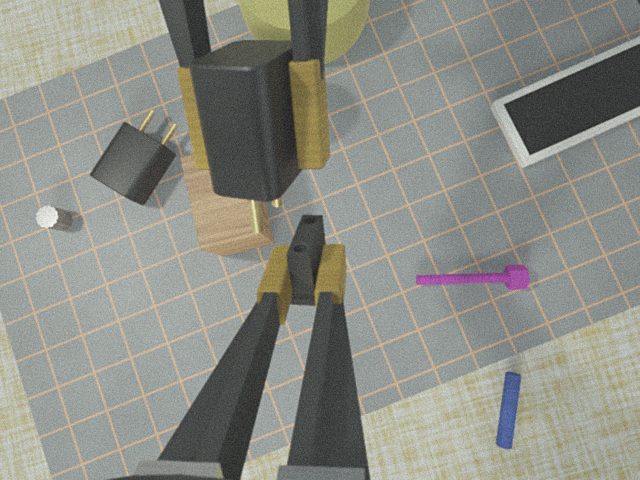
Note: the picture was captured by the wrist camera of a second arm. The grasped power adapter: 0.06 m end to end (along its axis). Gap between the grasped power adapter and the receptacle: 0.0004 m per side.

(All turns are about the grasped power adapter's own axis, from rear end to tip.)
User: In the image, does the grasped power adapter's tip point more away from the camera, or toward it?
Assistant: away

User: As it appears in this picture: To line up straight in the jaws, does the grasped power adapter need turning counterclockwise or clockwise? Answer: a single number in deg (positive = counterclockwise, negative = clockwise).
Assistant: 8

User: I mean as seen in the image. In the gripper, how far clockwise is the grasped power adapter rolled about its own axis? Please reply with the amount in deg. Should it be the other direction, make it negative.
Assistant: 8
